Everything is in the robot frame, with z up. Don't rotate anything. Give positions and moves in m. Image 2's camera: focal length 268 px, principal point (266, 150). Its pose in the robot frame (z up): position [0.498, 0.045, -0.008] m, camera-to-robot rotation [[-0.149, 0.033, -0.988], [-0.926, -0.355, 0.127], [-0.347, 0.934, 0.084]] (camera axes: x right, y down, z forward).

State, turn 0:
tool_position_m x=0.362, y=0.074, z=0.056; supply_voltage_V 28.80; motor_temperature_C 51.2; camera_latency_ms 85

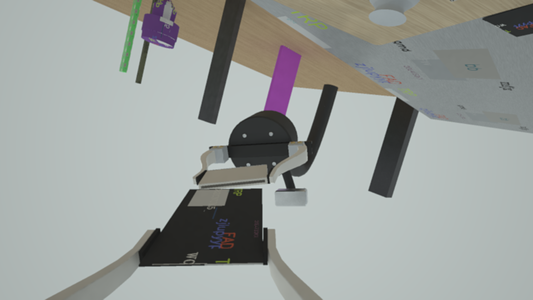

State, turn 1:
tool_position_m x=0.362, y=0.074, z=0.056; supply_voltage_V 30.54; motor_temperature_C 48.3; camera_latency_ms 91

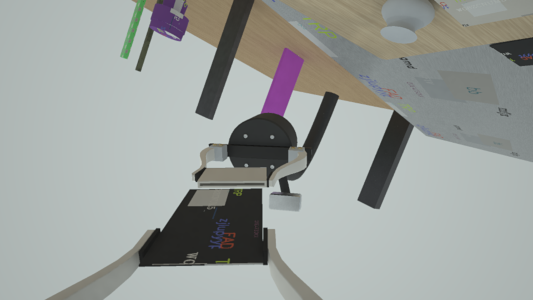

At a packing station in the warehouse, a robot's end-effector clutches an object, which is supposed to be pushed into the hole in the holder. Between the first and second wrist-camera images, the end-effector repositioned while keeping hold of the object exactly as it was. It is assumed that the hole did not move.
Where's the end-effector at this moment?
x=0.362, y=0.074, z=0.056
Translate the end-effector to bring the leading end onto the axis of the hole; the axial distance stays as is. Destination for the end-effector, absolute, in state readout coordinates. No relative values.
x=0.360, y=0.071, z=0.063
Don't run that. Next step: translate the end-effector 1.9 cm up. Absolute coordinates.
x=0.362, y=0.074, z=0.075
